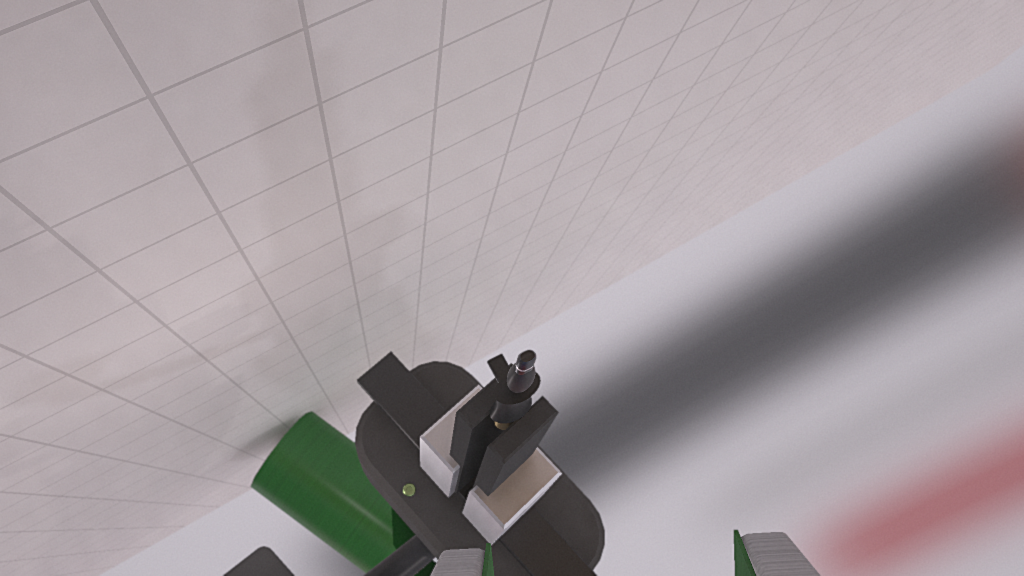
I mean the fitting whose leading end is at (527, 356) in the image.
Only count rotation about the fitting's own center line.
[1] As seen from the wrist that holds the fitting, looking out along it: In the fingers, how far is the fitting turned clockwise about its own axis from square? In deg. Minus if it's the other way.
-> -15.0
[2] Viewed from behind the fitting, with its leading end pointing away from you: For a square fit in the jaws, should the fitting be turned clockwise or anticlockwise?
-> Clockwise
